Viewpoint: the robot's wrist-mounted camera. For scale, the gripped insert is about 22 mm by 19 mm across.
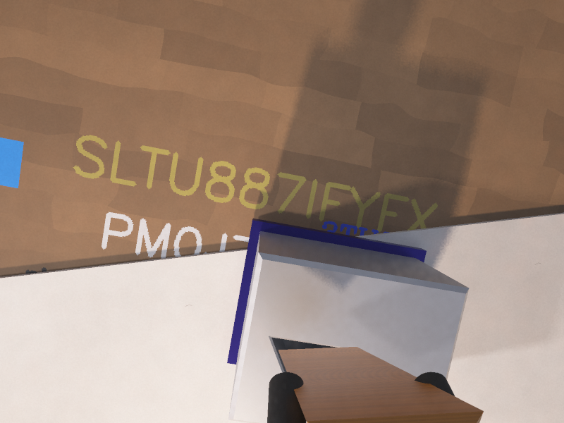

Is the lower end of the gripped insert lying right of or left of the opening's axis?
right

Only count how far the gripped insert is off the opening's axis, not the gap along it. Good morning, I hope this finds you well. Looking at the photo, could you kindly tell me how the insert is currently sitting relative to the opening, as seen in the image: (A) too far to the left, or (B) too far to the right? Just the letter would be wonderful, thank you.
B

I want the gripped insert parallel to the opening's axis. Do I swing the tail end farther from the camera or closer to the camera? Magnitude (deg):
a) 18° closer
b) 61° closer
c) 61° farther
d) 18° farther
d

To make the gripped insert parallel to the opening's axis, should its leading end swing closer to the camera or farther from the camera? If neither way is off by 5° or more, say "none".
closer

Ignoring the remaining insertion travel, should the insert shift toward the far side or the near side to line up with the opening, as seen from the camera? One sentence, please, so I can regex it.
It should shift toward the far side.

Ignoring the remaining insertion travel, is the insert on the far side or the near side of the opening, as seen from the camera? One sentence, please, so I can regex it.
It is on the near side.

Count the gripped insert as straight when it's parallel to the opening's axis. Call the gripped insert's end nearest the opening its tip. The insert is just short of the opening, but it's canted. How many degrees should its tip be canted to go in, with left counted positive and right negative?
-6°

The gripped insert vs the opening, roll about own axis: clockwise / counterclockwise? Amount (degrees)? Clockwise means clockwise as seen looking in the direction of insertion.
counterclockwise, 11°

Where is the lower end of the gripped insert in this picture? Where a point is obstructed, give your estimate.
(318, 371)

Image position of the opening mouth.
(309, 367)

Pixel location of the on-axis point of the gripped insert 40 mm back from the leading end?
(356, 418)

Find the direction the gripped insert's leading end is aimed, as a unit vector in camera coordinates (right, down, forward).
[-0.07, 0.21, 0.97]

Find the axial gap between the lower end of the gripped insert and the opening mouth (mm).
15 mm

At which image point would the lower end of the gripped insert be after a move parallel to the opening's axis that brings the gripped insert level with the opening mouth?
(311, 346)
